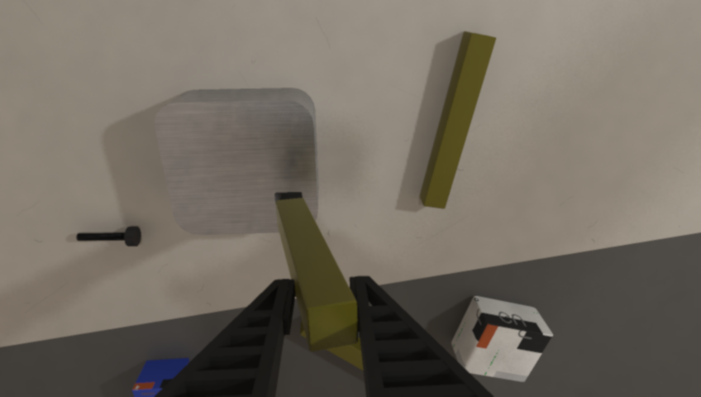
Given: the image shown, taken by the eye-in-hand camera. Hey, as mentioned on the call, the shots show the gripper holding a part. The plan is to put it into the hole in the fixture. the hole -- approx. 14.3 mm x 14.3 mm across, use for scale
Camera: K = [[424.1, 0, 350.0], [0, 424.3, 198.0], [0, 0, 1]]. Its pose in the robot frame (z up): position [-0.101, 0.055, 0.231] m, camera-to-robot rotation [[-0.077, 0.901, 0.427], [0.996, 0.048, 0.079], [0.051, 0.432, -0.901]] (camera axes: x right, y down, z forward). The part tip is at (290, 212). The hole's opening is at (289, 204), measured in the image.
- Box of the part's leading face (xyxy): [275, 197, 305, 227]
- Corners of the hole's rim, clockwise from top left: (274, 192), (302, 191), (303, 216), (276, 216)
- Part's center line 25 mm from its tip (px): (297, 231)
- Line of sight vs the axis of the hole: 26.8°
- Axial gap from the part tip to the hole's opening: 22.3 mm
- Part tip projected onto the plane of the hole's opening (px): (293, 192)
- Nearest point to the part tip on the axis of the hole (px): (285, 225)
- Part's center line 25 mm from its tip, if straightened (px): (286, 240)
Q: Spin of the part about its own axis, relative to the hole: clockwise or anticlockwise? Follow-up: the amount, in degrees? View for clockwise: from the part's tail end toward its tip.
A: 0.0°
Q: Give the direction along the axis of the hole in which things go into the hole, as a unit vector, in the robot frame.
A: [0.00, 0.00, -1.00]
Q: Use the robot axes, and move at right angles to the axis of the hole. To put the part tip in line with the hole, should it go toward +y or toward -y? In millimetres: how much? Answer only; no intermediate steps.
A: -y, 2.4 mm
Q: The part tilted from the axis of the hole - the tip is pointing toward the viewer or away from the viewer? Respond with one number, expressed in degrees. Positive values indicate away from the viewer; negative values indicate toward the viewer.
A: +10.7
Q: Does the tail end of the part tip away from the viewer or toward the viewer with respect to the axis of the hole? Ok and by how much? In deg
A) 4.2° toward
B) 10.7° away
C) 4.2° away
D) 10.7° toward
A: D
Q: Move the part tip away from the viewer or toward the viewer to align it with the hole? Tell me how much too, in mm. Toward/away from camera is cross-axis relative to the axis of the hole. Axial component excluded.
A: Away, 7.3 mm
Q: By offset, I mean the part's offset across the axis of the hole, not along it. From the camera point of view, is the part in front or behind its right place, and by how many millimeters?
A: In front, 7.3 mm
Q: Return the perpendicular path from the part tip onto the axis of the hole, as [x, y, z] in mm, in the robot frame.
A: [7.1, -2.4, 0.0]
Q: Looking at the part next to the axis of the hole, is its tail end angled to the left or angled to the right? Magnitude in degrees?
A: Right, 9.4°
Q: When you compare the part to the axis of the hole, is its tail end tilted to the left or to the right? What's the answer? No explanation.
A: Right
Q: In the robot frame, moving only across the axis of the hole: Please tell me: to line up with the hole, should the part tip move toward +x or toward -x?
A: +x
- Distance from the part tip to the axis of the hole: 7.4 mm
